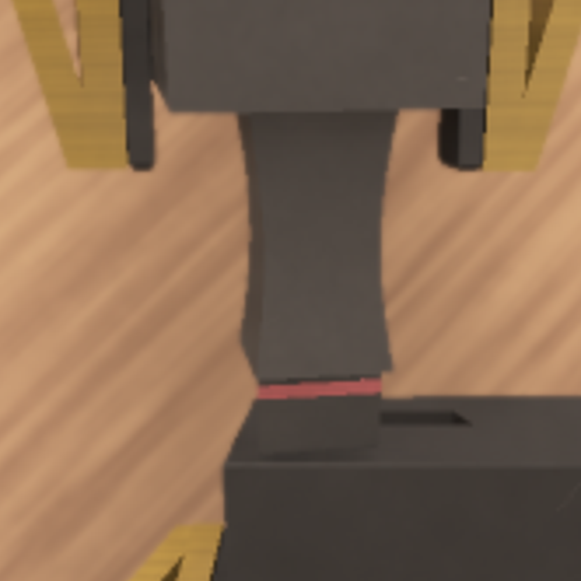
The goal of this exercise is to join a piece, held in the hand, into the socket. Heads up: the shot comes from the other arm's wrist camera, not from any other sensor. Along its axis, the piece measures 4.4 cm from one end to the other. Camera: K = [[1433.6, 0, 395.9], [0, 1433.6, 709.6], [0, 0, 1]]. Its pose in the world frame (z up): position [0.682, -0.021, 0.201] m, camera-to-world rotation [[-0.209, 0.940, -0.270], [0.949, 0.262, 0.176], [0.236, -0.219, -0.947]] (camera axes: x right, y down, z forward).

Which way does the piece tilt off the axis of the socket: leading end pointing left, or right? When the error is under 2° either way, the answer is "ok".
ok
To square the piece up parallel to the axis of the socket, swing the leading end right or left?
Right
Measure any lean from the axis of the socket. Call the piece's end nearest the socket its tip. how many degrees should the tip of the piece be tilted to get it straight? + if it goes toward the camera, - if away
+8°
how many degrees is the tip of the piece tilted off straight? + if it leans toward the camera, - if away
-8°
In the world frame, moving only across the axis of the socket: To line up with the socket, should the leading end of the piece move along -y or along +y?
+y
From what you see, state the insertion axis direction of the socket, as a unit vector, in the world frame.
[0.73, 0.32, -0.60]
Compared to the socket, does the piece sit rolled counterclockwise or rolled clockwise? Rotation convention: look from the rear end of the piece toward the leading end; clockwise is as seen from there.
Counterclockwise
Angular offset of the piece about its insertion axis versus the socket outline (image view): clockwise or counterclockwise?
counterclockwise
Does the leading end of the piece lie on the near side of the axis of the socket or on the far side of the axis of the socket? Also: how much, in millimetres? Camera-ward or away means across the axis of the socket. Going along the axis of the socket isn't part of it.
Near side, 8.9 mm
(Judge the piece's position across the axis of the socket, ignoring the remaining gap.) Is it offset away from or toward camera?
Toward
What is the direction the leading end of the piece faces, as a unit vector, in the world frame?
[0.65, 0.29, -0.70]
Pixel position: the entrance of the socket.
[411, 418]
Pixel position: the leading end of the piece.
[315, 441]
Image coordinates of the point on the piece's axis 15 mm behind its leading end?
[313, 237]
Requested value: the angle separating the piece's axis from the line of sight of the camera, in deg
68°
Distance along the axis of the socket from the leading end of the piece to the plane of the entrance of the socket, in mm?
0.5 mm
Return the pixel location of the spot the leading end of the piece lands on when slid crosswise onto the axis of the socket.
[410, 411]
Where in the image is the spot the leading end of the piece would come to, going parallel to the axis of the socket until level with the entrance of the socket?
[315, 448]
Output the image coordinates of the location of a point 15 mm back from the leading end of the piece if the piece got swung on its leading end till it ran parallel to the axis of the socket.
[308, 231]
